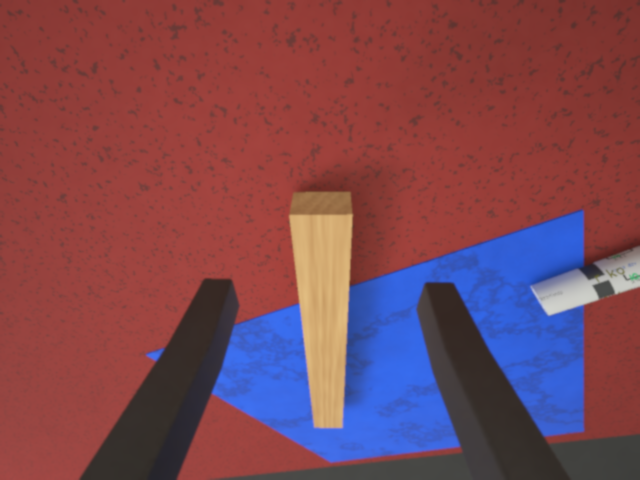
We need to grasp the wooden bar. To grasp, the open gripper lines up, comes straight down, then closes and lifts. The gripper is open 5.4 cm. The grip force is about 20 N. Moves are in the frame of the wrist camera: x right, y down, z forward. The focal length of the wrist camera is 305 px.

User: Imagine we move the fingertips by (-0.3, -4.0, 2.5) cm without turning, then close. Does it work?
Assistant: No.

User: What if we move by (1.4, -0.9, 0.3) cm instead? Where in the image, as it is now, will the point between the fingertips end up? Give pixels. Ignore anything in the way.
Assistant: (373, 265)

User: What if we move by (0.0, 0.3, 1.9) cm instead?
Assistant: (326, 294)

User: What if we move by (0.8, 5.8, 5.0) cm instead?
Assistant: (342, 403)

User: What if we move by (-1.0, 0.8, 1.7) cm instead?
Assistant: (297, 309)
